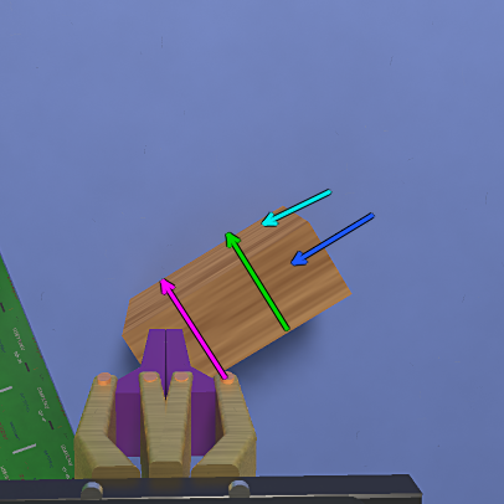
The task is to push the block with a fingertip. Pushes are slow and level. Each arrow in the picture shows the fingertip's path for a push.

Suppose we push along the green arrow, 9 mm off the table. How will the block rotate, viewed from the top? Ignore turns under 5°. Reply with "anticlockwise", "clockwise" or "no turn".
anticlockwise
